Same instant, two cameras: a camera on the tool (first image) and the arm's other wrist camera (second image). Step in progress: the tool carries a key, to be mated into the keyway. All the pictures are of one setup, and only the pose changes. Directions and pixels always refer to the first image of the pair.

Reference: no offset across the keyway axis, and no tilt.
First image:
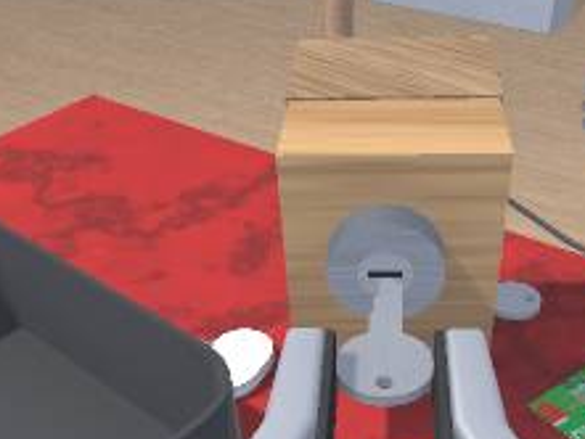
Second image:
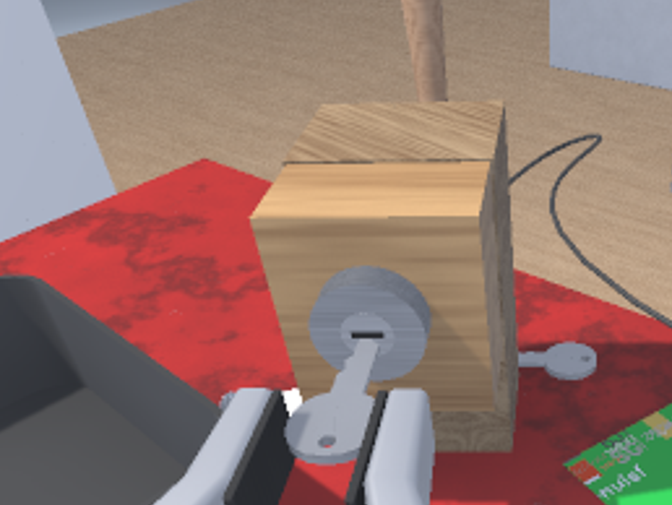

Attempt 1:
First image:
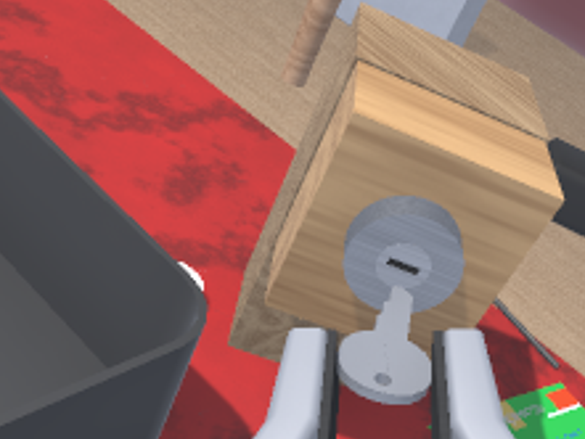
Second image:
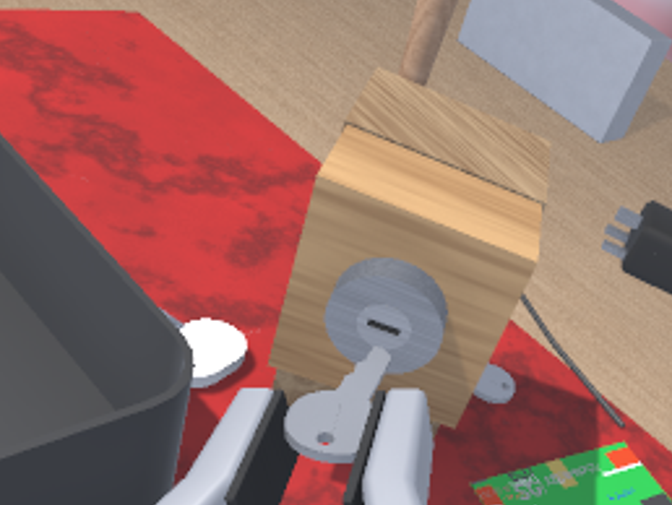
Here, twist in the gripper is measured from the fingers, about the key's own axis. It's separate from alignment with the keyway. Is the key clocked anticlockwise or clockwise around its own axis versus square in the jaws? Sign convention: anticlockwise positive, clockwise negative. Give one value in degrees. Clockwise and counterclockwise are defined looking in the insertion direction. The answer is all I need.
-14

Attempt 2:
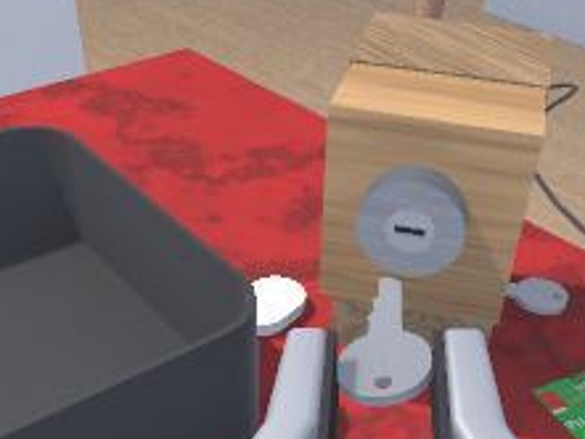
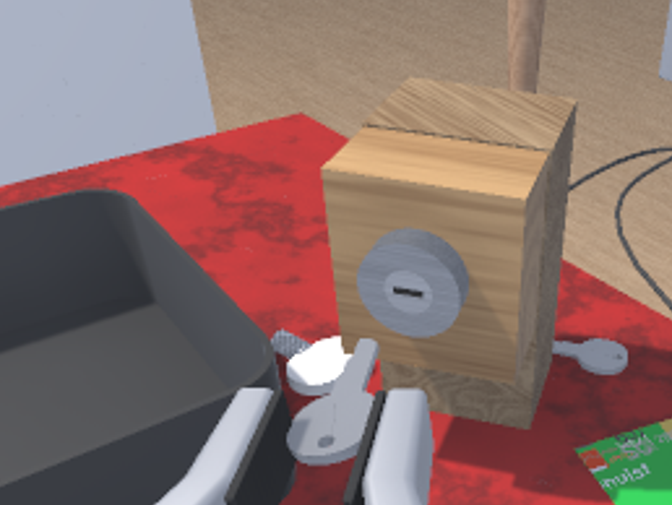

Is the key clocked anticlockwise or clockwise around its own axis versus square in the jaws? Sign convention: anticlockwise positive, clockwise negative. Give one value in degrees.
10

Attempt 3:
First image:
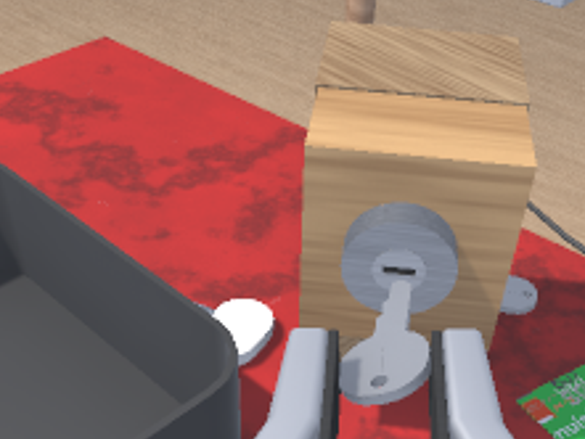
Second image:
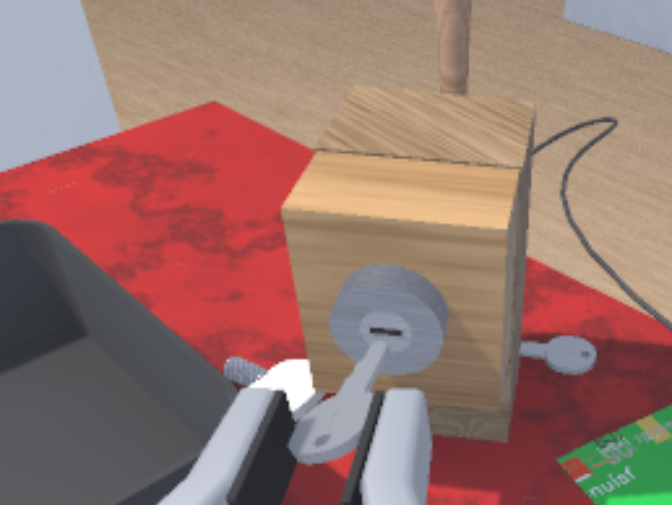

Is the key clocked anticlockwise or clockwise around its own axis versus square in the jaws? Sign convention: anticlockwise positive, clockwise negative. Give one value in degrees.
19

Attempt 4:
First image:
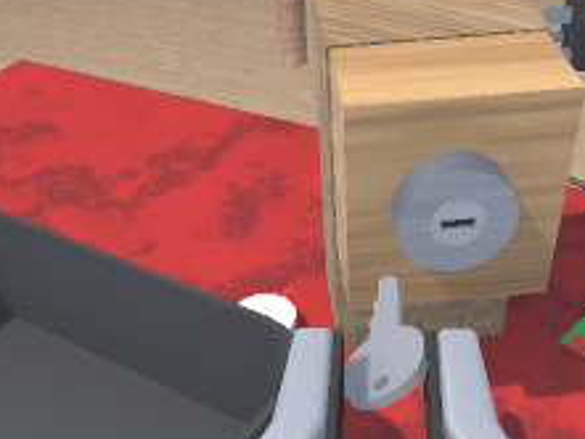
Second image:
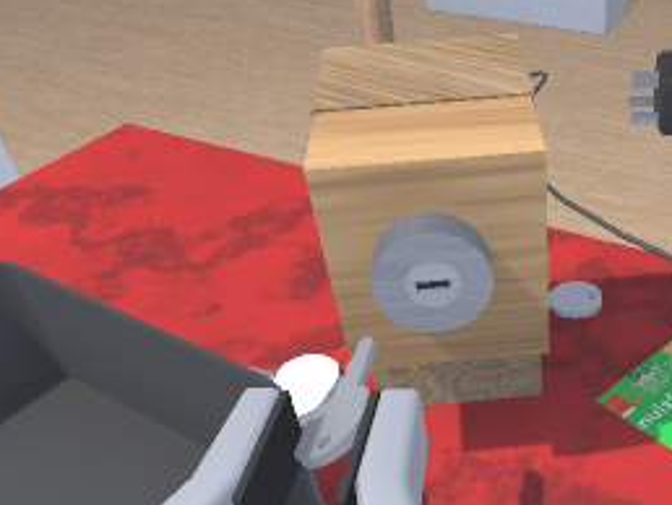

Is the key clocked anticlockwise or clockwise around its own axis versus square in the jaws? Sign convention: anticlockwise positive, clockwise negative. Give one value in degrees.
32
